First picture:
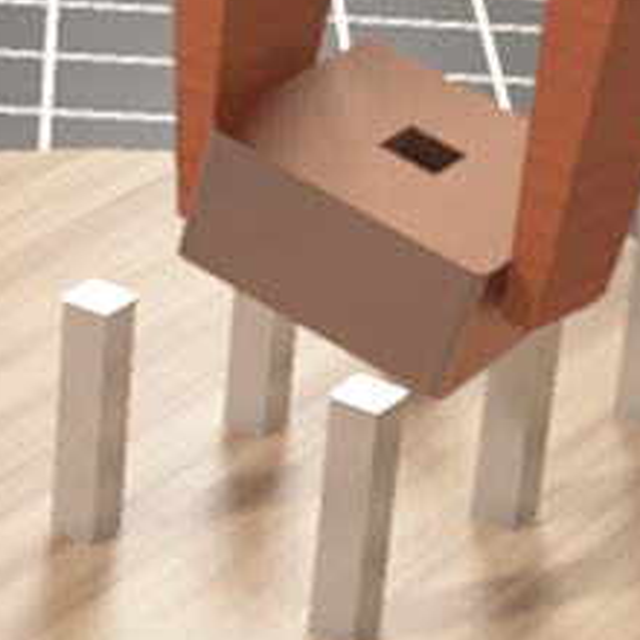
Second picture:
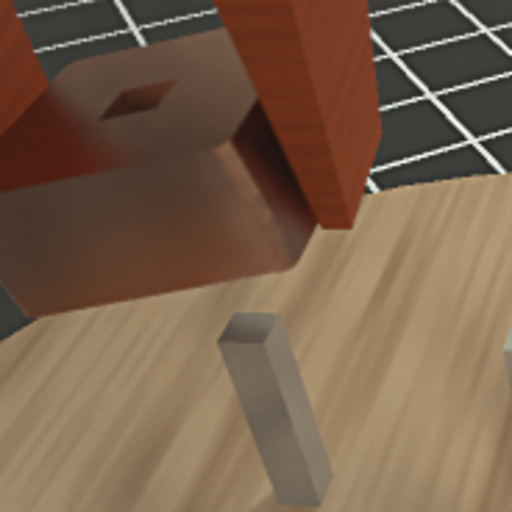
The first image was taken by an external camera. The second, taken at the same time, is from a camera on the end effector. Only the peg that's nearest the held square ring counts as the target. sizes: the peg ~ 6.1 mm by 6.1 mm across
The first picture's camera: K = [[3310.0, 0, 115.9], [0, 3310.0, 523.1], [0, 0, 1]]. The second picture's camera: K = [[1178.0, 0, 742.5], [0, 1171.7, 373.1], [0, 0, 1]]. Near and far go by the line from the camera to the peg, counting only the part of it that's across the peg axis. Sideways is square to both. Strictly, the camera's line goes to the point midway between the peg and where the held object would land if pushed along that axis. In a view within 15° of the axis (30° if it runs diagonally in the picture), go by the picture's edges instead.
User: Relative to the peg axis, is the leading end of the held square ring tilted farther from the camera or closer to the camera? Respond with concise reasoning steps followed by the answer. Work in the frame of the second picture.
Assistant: Leading end at (209, 213)
10 mm back along its center line: (165, 143)
If it were straight, that would be at (183, 142)
The difference has a component of 4.2 px farther from the camera
At about 4.03 px/mm, that's 4.2 / 4.03 = 1.0 mm
Its tail end leans asin(1.0 / 10) = 6° that way, so its leading end points closer to the camera
Final answer: Closer

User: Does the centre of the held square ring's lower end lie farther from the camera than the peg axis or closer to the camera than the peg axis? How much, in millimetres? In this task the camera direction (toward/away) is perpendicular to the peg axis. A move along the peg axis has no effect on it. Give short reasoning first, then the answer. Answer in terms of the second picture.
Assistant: The second picture: leading end at (209, 213), peg at (249, 327)
The first picture: leading end at (380, 275), peg at (368, 393)
Let g be the gap along the axis, d the offset away from the second picture's camera, and s the offset to the right in the second picture
s ≈ 0.0 mm
In the second picture it looks 14.6 mm out along the axis: 0.82 g + 0.58 d = 14.6
In the first picture it looks 12.7 mm out along the axis: 0.9 g - 0.44 d - 0.01 s = 12.7
Solving: g = 15.6 mm, d = 3.1 mm
Final answer: 3.1 mm farther

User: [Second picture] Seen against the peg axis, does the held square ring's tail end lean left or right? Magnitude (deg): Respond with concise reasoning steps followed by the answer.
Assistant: Leading end at (209, 213)
10 mm back along its center line: (165, 143)
If it were straight, that would be at (183, 142)
The difference has a component of 17.3 px left
At about 9.23 px/mm, that's 17.3 / 9.23 = 1.9 mm
Its tail end leans asin(1.9 / 10) = 11° that way, so its leading end points right
Final answer: 11° left

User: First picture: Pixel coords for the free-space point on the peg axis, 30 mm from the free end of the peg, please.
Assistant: (394, 141)

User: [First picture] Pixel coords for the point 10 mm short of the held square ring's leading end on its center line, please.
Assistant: (407, 197)

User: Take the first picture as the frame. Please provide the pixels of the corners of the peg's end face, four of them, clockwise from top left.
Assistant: (330, 394), (359, 375), (406, 392), (377, 411)

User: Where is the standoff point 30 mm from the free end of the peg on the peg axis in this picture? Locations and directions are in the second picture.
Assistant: (175, 121)

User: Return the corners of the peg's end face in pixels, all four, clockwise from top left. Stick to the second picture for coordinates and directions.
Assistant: (234, 312), (280, 313), (264, 343), (216, 341)

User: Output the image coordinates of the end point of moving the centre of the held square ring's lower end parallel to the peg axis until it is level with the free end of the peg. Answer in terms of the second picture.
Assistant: (244, 314)

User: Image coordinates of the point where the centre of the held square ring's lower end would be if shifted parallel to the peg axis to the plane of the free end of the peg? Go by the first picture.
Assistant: (367, 405)

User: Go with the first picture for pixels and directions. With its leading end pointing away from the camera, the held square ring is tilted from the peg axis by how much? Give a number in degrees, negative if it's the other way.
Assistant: +6

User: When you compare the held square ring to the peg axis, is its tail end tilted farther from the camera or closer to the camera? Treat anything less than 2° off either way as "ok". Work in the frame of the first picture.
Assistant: Closer
